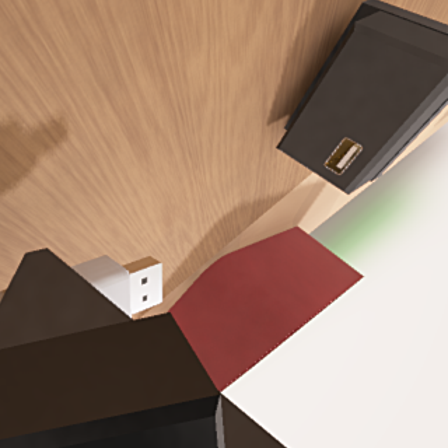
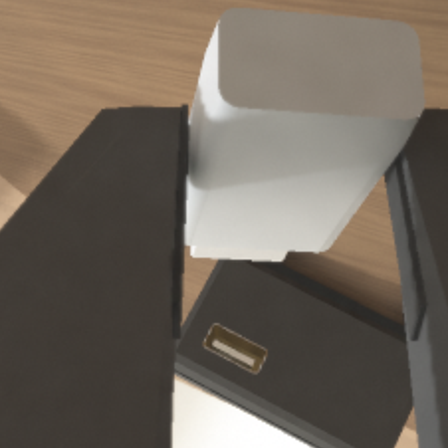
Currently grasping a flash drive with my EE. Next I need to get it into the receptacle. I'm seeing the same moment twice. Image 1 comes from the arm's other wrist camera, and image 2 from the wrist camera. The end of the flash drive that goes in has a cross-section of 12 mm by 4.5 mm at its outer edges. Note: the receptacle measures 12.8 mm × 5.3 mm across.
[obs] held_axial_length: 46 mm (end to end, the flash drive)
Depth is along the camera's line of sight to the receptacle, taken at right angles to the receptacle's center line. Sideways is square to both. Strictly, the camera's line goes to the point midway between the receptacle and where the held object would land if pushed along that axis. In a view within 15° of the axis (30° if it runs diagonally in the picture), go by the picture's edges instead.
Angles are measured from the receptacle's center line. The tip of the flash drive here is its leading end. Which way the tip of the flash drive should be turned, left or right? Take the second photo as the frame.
It should be turned to the right.

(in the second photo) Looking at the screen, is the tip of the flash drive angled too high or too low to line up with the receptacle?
Too low

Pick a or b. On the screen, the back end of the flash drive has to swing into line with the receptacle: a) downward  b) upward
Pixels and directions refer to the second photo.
a

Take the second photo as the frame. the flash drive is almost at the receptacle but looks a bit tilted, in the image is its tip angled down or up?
its tip is angled down.

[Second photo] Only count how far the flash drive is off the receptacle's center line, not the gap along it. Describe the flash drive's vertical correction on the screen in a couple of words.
Move it up

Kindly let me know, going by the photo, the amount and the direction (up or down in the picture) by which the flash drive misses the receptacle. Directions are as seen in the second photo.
Down, 1.6 mm

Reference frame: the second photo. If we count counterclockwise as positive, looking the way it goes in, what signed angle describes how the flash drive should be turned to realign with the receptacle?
-28°

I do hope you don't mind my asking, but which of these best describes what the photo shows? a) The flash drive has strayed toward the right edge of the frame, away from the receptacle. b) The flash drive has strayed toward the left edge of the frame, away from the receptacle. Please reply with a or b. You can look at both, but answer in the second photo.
b

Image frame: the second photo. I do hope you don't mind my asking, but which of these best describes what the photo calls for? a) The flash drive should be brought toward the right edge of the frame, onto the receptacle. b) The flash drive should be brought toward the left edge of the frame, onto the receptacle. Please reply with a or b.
a

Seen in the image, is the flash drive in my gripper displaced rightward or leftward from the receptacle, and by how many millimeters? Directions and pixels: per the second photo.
Leftward, 0.9 mm
